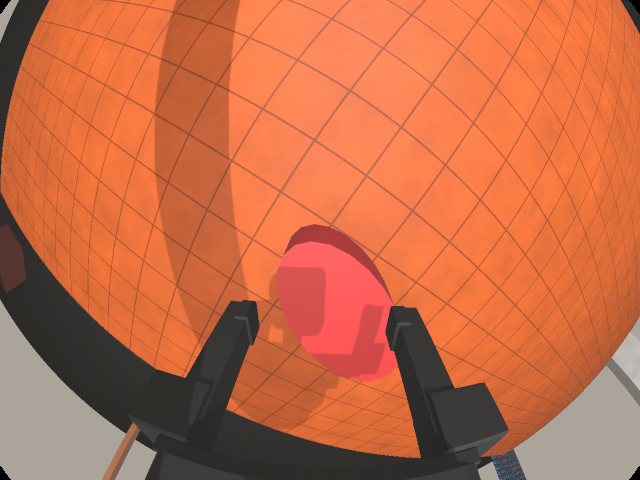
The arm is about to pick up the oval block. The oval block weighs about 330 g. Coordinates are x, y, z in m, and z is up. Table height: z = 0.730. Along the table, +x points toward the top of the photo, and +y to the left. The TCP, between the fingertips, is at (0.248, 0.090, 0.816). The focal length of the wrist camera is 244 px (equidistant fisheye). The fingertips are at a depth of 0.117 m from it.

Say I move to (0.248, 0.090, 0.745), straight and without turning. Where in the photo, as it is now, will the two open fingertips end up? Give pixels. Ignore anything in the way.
(281, 258) and (368, 261)

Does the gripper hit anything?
Yes.

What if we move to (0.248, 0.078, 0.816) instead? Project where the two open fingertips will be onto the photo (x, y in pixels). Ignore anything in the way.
(282, 316) and (410, 318)

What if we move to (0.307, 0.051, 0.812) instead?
(338, 195) and (475, 205)
